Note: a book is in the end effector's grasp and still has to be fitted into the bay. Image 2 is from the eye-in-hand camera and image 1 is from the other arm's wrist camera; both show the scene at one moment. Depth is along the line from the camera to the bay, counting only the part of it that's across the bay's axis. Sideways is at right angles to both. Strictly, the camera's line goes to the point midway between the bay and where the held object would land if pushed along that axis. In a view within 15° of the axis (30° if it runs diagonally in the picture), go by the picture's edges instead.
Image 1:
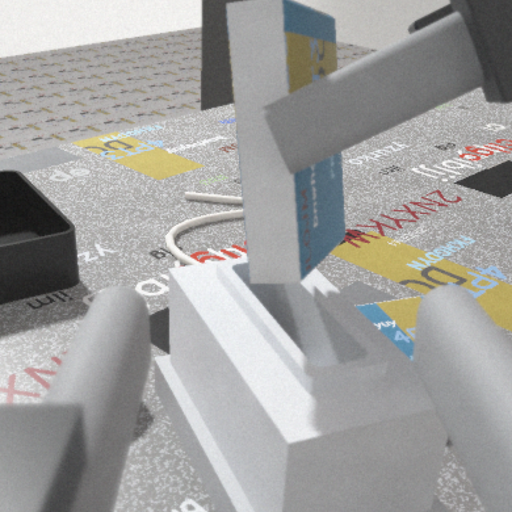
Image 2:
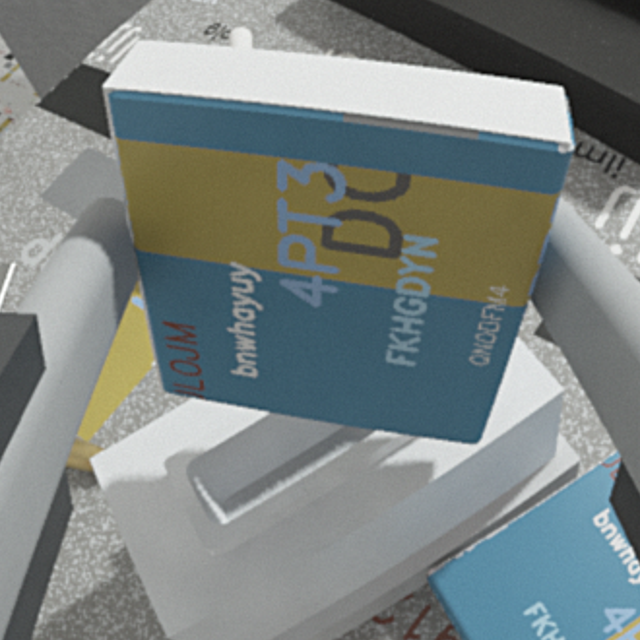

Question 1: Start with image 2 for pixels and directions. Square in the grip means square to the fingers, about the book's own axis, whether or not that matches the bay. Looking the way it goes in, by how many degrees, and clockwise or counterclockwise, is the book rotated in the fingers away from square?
It's rotated 12° clockwise away from square.
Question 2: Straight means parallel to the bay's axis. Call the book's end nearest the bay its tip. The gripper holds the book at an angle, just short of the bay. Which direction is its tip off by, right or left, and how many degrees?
Left, 17 degrees
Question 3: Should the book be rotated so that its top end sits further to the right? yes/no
no
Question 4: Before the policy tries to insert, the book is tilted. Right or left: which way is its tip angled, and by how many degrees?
Left, 17 degrees
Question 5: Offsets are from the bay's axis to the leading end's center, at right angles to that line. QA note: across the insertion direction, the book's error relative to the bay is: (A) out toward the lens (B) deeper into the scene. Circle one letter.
A
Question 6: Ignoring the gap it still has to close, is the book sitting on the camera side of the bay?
Yes
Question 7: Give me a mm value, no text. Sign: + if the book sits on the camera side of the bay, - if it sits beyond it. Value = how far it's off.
3
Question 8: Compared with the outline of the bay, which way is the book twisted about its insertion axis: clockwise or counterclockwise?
It's twisted clockwise.
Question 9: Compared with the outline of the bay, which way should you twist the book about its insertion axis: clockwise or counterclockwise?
Twist it counterclockwise.
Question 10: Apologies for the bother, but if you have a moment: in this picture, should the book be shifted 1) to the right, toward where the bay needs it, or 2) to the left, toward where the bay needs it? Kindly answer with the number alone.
2
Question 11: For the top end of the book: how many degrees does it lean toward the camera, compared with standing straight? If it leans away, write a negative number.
-3°
